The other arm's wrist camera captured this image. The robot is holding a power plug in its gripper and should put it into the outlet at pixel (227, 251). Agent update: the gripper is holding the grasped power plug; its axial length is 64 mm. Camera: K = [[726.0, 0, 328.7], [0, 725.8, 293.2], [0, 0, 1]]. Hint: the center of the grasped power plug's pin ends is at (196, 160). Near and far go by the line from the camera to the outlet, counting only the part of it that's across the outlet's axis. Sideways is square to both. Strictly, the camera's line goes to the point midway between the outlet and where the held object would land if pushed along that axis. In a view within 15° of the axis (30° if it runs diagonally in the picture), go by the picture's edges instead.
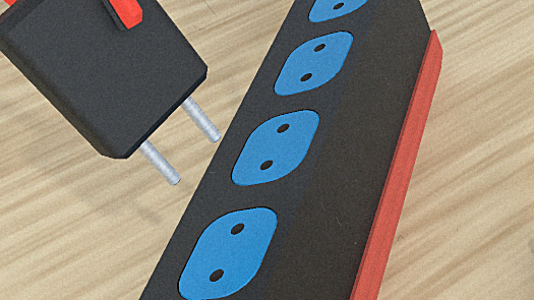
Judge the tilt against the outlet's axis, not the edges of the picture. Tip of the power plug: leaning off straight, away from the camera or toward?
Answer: Toward
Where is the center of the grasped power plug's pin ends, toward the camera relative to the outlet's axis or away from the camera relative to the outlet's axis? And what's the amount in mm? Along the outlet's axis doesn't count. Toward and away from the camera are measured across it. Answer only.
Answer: Away, 25 mm
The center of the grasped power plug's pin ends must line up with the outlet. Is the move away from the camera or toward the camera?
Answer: Toward
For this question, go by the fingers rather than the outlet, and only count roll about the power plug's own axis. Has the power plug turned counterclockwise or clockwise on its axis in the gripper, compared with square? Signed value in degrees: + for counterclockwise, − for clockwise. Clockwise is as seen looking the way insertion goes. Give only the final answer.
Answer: -29.4
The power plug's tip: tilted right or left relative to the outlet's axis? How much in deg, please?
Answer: Right, 4.7°
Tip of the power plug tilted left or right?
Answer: Right
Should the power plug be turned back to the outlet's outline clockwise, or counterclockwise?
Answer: counterclockwise
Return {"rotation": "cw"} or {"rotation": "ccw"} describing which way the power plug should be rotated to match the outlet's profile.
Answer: {"rotation": "ccw"}
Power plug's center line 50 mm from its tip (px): (81, 26)
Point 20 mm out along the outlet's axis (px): (191, 204)
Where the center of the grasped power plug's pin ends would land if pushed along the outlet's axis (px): (225, 200)
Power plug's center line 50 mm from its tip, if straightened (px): (96, 20)
